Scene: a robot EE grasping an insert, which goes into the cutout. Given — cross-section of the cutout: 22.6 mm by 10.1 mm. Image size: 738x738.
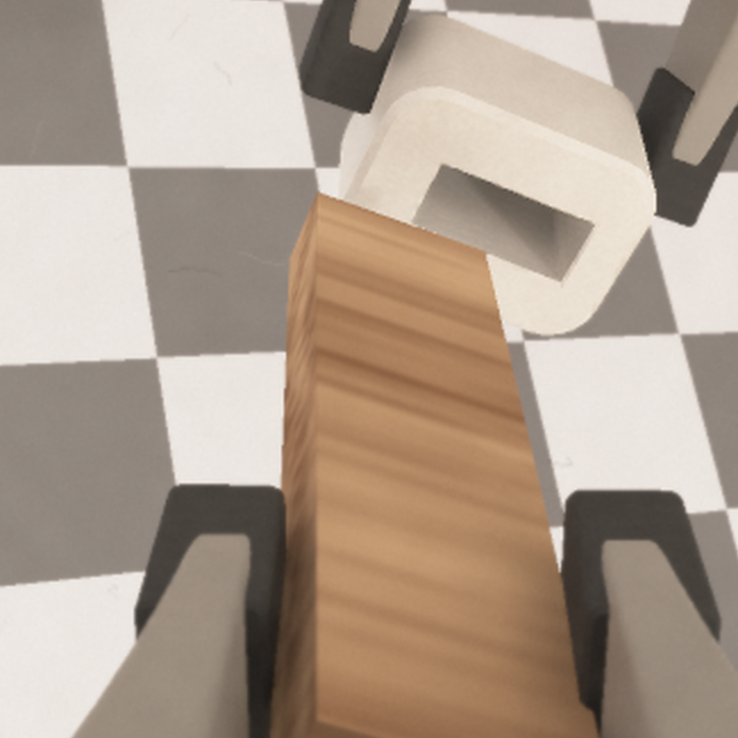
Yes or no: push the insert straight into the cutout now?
No. Swing the insert's tail end 4° left and 7° to the far side, pivoting on its leading end. Shift the insert 14.9 mm right and 5.5 mm to the far side. Then slide it straight in.
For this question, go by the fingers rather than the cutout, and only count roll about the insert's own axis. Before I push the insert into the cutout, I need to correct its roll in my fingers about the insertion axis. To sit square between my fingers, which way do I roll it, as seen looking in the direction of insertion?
Counterclockwise
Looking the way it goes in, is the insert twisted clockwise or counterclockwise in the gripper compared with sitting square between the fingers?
It's twisted clockwise in the gripper.
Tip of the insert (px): x=387, y=255
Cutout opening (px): x=502, y=225
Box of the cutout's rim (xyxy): [410, 164, 595, 284]
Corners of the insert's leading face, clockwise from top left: x=317, y=191, x=485, y=251, x=454, y=316, x=289, y=259
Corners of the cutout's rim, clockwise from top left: x=442, y=164, x=595, y=226, x=560, y=284, x=410, y=224
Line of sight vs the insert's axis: 25°
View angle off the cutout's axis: 30°
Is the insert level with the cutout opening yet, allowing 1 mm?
No
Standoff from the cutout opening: 15.9 mm
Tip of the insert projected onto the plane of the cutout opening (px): x=390, y=192
